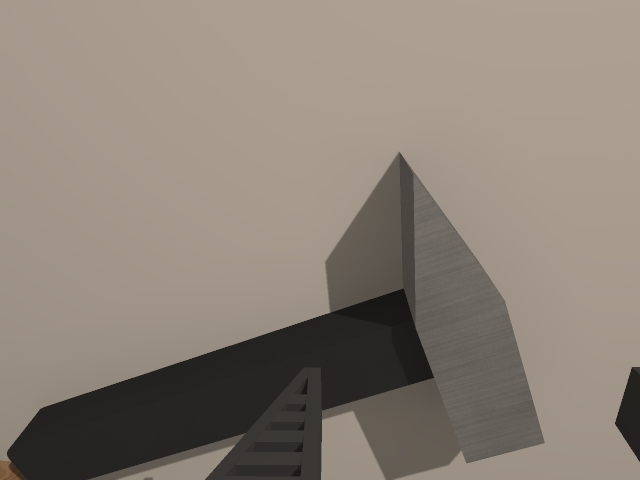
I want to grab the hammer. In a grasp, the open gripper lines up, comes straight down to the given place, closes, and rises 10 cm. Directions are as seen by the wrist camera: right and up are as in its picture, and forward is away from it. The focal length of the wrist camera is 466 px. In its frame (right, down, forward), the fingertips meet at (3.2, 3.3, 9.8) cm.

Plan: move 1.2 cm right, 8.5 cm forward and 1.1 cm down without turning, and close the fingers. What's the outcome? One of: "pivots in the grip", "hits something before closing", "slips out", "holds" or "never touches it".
hits something before closing

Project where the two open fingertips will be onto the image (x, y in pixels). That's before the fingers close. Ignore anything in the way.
(351, 351) and (512, 351)

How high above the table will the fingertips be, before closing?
2.0 cm

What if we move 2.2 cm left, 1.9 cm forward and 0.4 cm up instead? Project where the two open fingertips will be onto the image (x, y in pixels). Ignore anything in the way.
(235, 355) and (485, 355)

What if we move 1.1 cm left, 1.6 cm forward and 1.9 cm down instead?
(278, 451) and (535, 451)

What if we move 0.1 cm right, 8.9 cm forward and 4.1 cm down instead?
(322, 425) and (480, 425)
